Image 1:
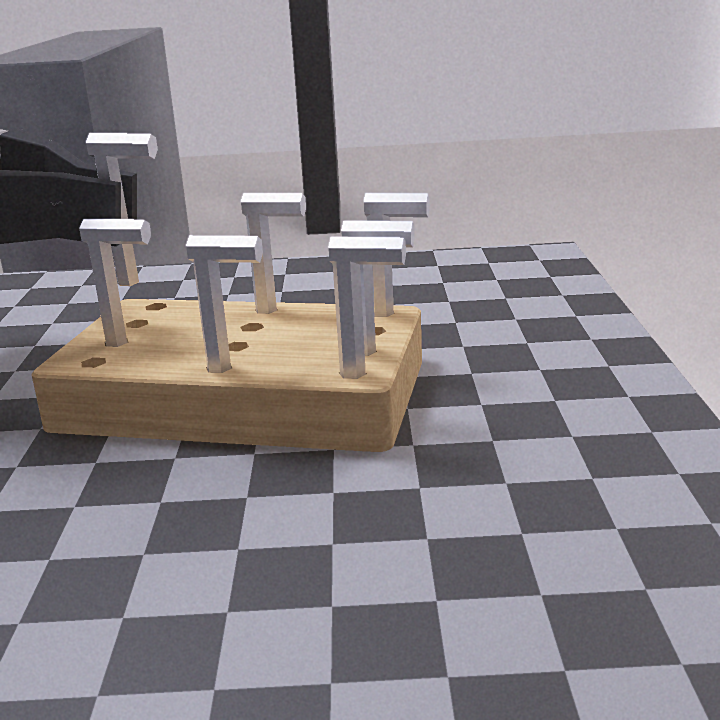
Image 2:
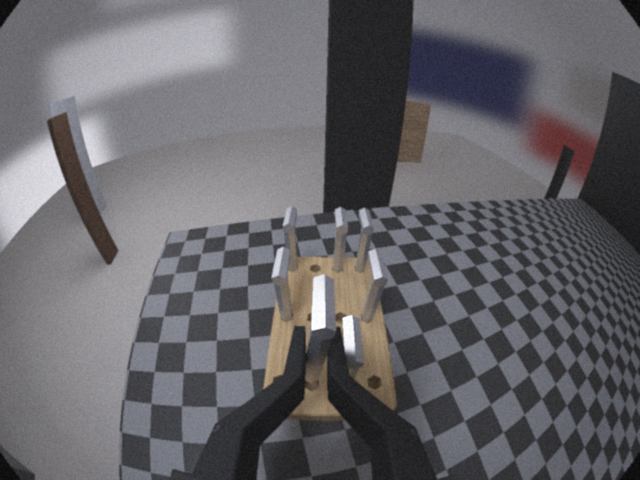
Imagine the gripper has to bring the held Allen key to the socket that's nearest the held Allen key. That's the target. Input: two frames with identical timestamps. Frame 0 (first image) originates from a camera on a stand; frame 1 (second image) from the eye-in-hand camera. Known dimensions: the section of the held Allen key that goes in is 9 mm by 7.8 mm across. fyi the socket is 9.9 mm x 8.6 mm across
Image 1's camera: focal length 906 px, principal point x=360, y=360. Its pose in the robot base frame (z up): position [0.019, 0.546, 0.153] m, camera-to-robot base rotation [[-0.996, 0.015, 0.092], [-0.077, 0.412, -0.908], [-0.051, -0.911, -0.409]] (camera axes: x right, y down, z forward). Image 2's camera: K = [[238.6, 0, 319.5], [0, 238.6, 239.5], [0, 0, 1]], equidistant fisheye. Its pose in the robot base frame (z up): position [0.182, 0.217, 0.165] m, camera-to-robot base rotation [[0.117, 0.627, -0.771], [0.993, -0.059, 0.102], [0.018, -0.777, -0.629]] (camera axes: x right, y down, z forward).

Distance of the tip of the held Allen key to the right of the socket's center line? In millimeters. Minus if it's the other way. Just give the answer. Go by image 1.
-1
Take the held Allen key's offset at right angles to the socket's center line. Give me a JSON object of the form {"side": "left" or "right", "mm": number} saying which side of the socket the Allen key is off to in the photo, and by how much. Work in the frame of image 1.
{"side": "left", "mm": 1}
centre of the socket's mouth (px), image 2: x=311, y=383
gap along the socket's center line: 17 mm
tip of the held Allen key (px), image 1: x=128, y=282
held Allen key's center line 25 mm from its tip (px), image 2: x=315, y=357
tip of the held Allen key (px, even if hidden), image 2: x=311, y=375
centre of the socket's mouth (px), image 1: x=137, y=323
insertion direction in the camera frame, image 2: [-0.02, 0.78, 0.63]
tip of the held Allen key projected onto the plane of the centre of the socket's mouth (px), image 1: x=135, y=323
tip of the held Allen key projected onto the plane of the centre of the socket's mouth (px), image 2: x=311, y=384
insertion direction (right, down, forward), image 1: [0.05, 0.91, 0.41]
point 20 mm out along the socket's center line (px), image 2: x=311, y=373
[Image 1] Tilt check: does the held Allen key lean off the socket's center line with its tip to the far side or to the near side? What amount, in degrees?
far side, 5°
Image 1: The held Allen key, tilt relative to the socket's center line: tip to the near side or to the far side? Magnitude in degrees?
far side, 5°
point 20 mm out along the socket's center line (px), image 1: x=129, y=275
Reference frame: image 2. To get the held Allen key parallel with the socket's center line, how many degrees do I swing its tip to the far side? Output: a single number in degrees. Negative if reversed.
1
